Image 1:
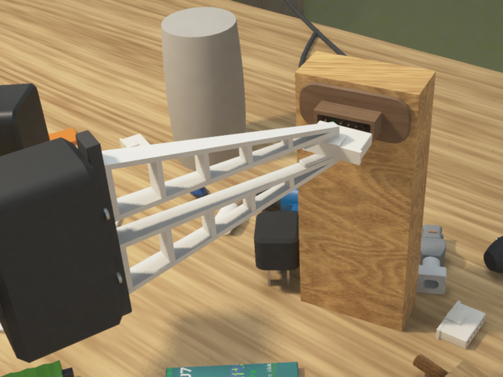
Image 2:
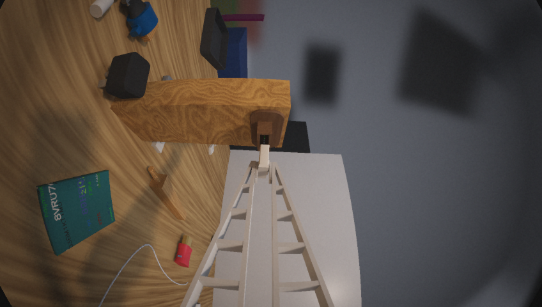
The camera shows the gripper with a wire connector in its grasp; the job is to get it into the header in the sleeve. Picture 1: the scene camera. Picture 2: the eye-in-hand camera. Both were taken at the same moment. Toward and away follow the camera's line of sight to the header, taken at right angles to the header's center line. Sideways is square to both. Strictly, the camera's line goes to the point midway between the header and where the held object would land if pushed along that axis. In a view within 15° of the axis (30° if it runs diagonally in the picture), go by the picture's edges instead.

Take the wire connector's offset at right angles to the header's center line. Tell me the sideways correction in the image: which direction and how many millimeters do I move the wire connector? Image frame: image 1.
Left, 2.9 mm
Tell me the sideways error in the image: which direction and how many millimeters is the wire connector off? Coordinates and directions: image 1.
Right, 2.9 mm
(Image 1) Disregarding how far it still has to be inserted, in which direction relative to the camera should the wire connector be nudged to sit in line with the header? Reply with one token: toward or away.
away
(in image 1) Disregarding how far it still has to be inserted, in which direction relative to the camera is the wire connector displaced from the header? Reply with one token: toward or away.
toward
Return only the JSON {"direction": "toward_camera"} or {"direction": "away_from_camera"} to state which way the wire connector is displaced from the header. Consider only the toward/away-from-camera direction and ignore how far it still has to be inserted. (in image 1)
{"direction": "toward_camera"}
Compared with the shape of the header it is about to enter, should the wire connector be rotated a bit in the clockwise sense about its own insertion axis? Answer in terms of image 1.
No
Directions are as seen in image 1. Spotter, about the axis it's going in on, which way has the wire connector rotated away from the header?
Clockwise
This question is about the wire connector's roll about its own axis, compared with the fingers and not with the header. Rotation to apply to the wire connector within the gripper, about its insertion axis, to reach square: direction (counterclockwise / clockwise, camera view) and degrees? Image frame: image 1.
counterclockwise, 3°
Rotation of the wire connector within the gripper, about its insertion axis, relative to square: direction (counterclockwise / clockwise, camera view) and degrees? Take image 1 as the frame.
clockwise, 3°
